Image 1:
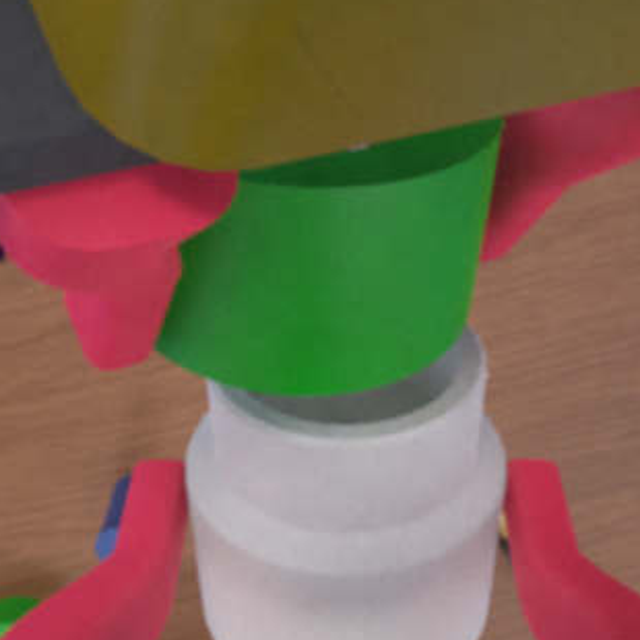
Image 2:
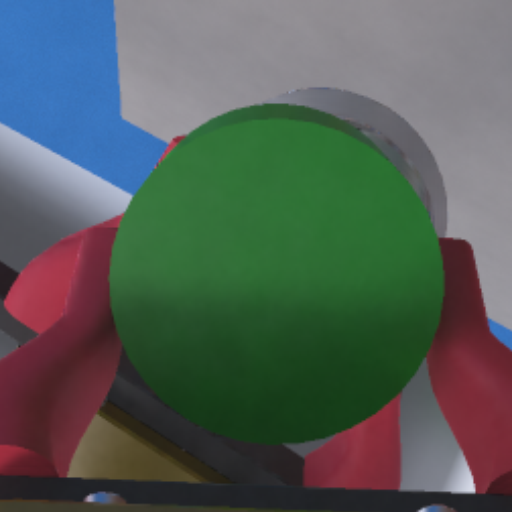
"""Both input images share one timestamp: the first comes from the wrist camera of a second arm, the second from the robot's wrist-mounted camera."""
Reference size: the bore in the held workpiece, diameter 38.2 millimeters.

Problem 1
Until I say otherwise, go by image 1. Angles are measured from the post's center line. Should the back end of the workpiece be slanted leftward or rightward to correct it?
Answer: It should be slanted leftward.
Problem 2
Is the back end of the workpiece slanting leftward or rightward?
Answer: It slants rightward.
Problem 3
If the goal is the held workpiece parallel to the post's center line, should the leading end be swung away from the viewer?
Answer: No
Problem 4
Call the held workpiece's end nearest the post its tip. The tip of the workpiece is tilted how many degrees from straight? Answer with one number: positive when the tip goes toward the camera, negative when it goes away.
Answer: -2°
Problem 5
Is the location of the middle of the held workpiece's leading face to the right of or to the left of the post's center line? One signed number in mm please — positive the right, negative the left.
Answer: -6.0
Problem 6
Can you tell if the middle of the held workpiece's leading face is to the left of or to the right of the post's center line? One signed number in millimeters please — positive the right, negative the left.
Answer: -6.0
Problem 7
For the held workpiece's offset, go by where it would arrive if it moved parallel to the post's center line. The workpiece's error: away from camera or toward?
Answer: Toward the camera.
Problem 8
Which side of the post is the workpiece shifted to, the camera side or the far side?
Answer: The camera side, 3.4 mm.
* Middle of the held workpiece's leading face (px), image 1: [298, 287]
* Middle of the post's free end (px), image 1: [345, 350]
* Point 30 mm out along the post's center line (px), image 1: [346, 138]
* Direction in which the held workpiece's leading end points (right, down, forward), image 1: [-0.05, 0.77, 0.64]
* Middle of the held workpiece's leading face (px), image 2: [276, 241]
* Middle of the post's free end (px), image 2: [320, 230]
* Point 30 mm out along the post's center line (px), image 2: [322, 266]
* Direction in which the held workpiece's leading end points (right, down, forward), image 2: [0.03, -0.13, 0.99]
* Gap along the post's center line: 12.2 mm
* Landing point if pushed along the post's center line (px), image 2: [278, 229]
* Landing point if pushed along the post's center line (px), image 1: [301, 366]
